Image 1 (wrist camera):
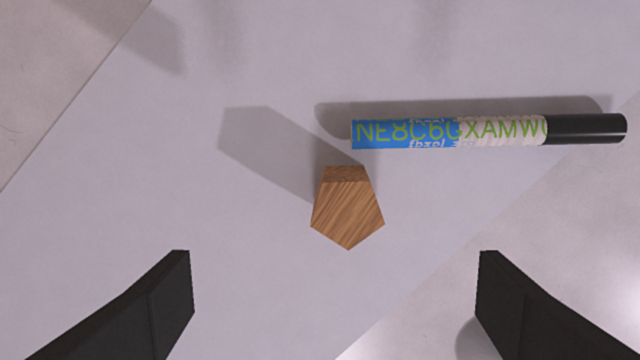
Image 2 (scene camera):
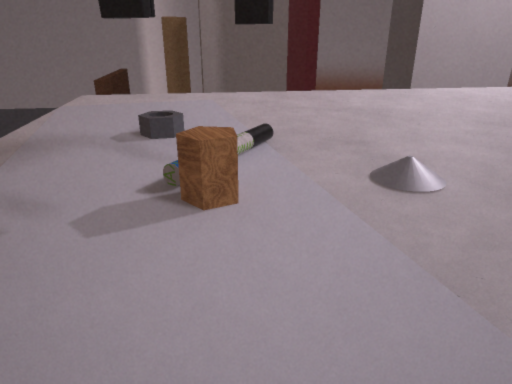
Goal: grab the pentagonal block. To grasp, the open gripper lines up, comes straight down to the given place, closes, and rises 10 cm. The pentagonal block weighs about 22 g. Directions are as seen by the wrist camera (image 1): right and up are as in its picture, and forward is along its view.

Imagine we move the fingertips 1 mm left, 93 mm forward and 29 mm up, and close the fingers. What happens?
It's held firmly, and lifts cleanly.
